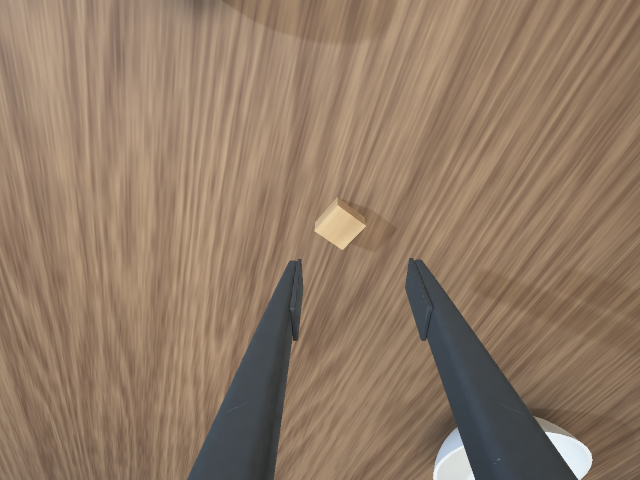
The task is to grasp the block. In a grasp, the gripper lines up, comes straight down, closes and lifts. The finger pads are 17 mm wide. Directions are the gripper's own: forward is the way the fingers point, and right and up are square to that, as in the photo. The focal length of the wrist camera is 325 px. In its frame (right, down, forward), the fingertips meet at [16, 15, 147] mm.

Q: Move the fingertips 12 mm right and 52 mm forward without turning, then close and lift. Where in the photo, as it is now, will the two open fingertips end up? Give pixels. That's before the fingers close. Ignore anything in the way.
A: [328, 220] and [408, 219]

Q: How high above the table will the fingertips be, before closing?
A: 4 mm

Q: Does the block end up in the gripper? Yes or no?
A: No

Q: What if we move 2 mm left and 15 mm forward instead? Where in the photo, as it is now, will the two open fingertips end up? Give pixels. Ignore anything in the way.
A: [301, 255] and [396, 254]

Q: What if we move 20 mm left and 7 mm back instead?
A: [256, 284] and [364, 283]

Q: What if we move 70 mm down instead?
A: [309, 373] and [393, 373]

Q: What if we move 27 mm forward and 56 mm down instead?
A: [310, 320] and [387, 320]

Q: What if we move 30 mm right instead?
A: [369, 273] and [475, 272]

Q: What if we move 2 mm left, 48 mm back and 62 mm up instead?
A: [263, 184] and [470, 180]

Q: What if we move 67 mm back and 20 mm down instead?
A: [290, 456] and [443, 458]
